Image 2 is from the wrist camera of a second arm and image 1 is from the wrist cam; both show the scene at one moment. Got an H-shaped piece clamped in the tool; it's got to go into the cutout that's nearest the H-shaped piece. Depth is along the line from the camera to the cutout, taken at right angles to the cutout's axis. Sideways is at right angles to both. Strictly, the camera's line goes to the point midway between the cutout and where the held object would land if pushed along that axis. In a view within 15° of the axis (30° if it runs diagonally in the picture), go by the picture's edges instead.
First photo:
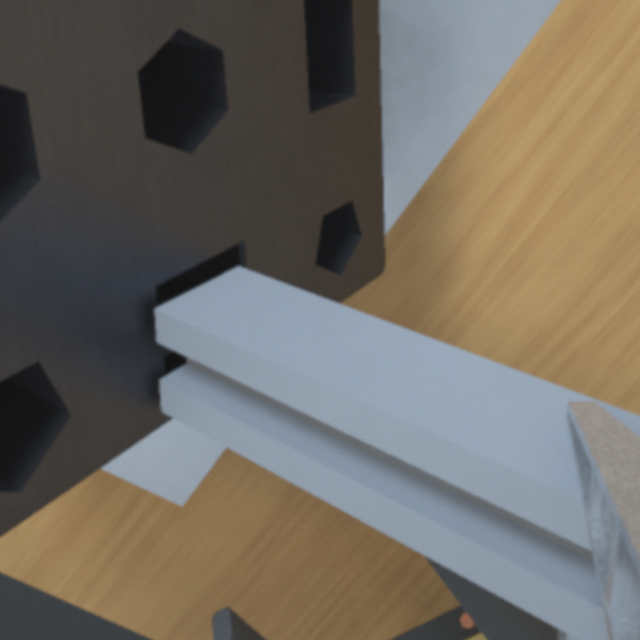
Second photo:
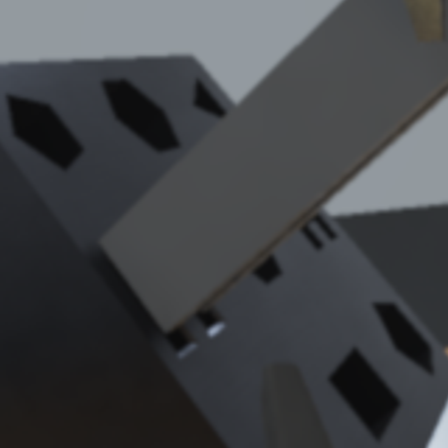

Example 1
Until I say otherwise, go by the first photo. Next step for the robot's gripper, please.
Shift the H-shaped piece 4.7 mm toward the top of the picture and 1.6 mm away from the viewer. Then slide it straight in.
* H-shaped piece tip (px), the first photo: (201, 336)
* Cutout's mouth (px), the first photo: (207, 315)
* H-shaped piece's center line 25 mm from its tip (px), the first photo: (287, 375)
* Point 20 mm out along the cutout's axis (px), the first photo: (274, 341)
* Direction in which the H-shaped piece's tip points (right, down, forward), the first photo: [-0.81, -0.19, 0.55]
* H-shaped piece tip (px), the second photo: (158, 273)
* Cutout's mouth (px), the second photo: (168, 291)
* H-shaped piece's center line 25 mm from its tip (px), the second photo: (231, 205)
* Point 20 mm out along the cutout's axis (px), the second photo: (227, 237)
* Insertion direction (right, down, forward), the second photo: [-0.67, 0.68, 0.30]
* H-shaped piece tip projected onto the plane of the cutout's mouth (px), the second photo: (152, 279)
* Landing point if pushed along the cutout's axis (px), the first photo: (194, 333)
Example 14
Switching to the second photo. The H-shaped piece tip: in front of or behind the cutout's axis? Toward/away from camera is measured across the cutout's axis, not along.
In front
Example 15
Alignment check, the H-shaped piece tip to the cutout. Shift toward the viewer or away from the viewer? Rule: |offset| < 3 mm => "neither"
neither
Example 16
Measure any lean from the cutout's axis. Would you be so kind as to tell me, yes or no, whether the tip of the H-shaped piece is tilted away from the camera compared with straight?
Yes
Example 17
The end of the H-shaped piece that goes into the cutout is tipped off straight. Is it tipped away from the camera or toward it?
away
